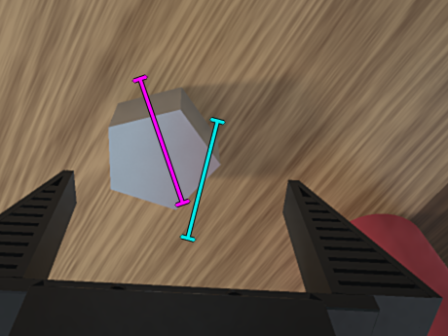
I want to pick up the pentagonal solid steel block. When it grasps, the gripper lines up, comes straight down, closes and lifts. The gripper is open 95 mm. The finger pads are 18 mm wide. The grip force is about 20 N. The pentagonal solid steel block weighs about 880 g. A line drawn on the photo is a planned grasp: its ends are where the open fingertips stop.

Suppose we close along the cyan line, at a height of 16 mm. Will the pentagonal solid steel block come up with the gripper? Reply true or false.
false
